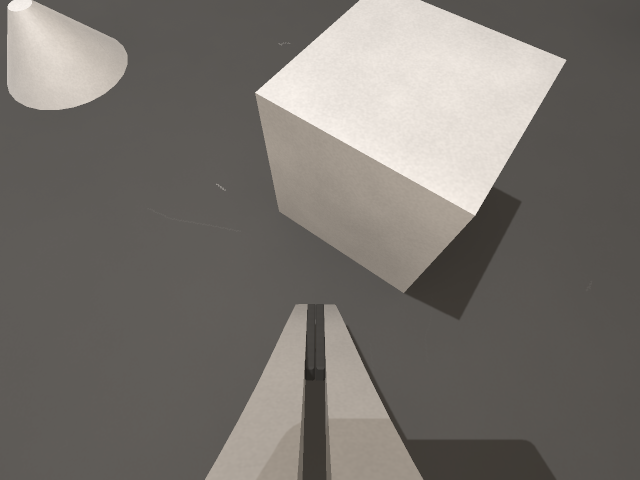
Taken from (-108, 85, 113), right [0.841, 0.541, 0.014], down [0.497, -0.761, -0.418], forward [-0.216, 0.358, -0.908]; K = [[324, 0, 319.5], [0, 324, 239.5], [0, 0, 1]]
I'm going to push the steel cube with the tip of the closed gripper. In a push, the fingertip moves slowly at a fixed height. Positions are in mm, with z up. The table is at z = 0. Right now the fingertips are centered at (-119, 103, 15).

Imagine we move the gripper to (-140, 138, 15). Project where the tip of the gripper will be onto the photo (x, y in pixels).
(320, 195)

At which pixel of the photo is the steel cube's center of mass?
(392, 151)

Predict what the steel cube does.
It slides, and turns clockwise by about 15° (seen from above).

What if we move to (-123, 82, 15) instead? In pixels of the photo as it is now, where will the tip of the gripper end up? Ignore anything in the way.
(262, 366)

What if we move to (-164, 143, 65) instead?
(248, 19)

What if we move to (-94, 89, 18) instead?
(365, 405)

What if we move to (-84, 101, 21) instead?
(425, 384)
